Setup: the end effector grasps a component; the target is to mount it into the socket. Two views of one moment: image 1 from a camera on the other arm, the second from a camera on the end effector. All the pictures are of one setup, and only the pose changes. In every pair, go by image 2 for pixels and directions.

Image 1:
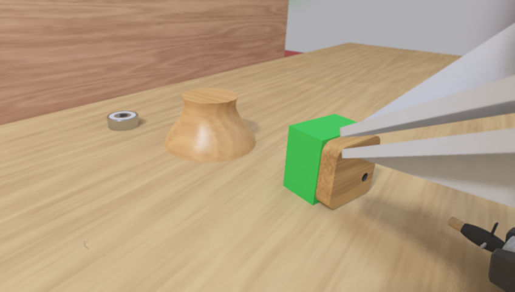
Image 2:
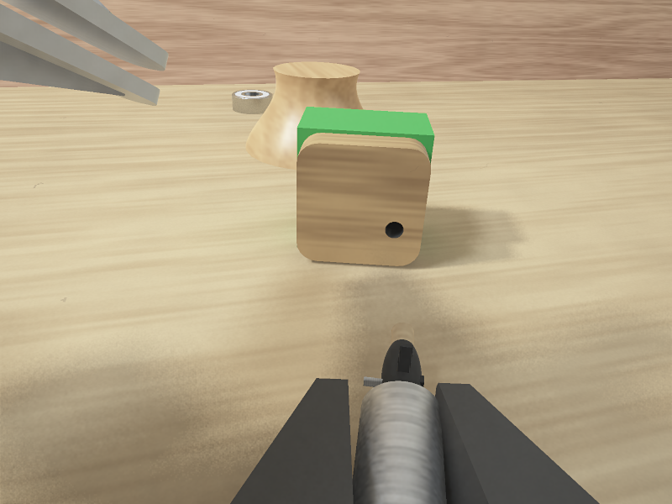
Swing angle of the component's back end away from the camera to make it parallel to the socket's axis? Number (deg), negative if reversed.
1
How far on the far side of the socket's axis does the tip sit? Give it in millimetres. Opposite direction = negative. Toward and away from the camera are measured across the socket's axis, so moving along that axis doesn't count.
0.2
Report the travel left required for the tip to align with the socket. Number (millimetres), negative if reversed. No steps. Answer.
0.0

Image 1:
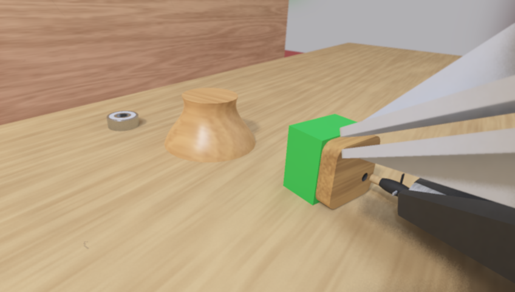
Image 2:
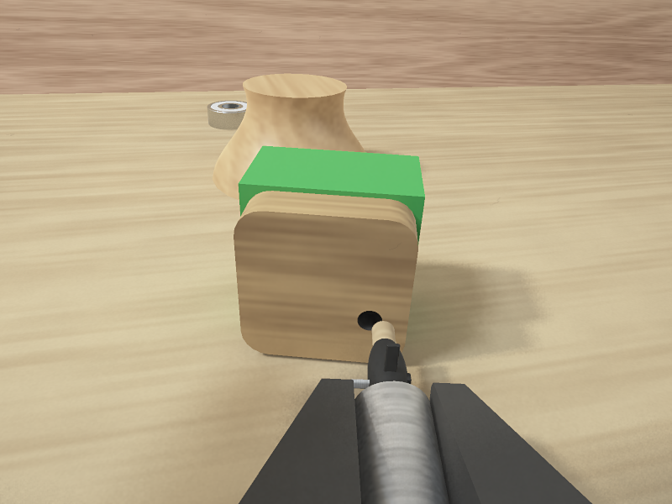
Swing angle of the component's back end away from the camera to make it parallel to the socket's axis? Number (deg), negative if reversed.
1
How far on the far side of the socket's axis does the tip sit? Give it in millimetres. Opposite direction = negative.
0.3
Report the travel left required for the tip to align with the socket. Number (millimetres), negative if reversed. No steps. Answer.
3.1

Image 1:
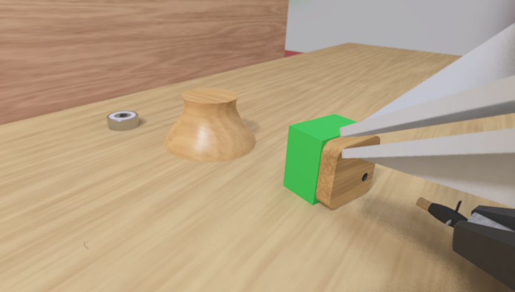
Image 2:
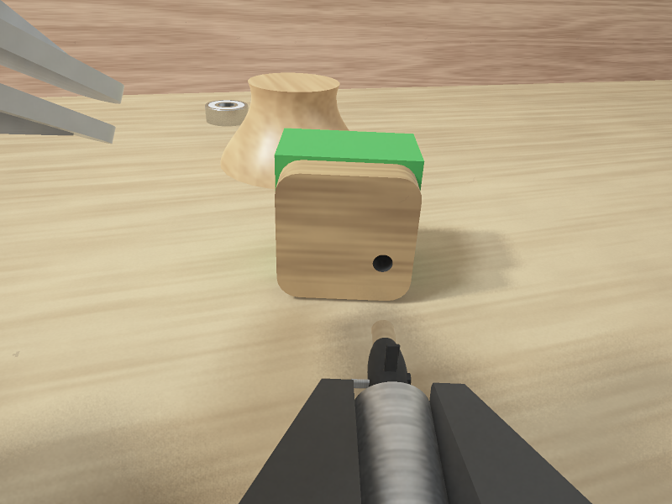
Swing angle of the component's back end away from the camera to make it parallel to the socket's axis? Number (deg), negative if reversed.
-1
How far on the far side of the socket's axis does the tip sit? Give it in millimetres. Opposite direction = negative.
-3.7
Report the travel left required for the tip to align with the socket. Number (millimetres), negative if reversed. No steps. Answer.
-1.9

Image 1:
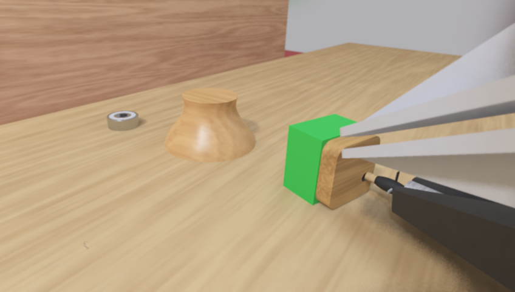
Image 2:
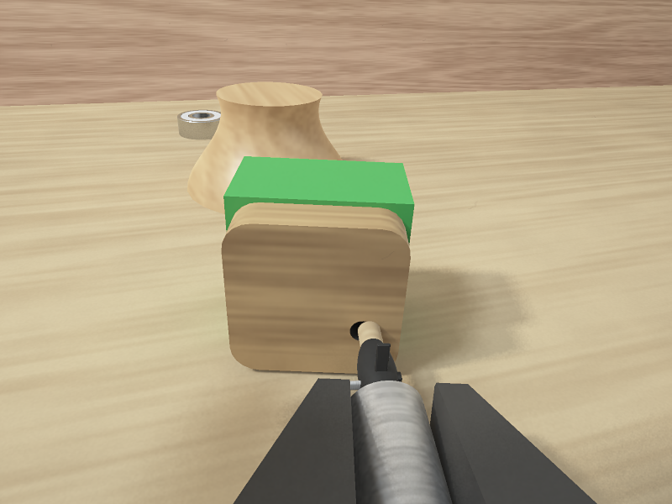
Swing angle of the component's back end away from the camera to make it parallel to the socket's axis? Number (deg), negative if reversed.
0
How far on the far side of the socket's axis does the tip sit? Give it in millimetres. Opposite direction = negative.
-0.6
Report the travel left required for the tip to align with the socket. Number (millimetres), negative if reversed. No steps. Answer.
1.5

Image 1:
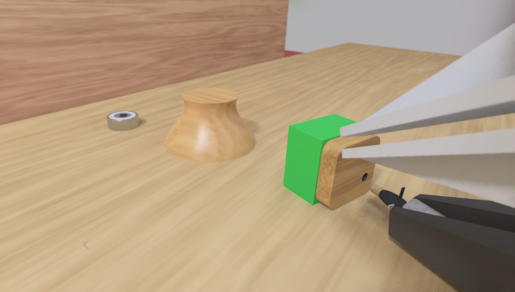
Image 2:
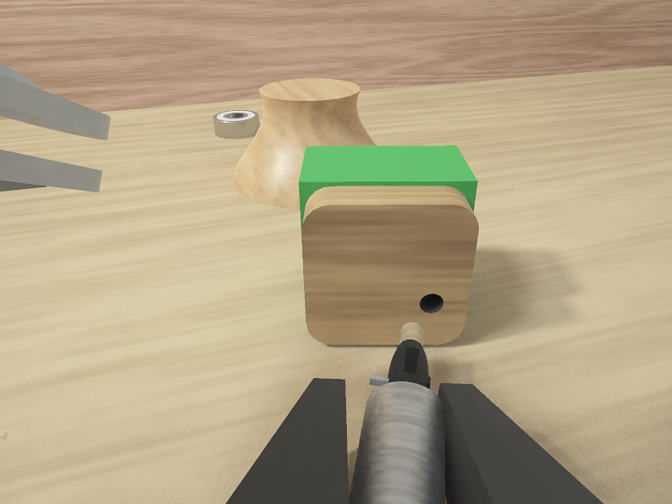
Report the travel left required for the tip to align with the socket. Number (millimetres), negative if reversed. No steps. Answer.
-5.7
